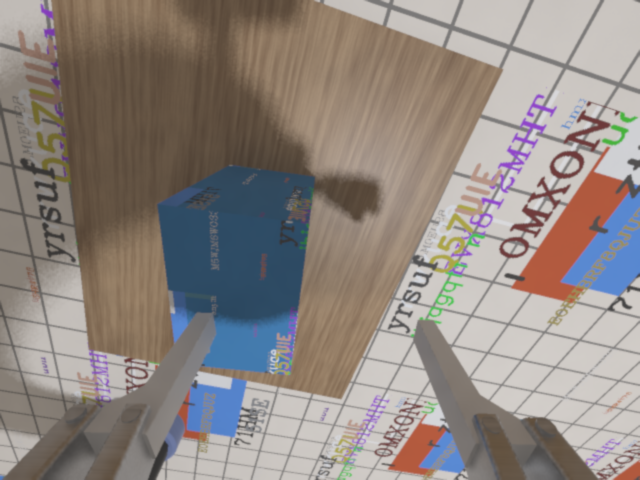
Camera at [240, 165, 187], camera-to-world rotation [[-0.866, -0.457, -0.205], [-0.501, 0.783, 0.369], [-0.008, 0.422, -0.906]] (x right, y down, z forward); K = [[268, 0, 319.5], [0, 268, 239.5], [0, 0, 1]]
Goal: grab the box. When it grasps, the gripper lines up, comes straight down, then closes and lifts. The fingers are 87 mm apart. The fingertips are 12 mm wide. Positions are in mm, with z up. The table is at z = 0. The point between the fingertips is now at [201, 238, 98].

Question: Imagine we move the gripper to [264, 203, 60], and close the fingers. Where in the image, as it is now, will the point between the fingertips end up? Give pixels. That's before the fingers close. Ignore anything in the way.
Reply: [238, 165]

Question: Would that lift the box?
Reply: No.

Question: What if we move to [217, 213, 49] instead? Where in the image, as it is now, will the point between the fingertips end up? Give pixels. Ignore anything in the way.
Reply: [315, 222]

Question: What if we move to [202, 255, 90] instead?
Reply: [295, 337]
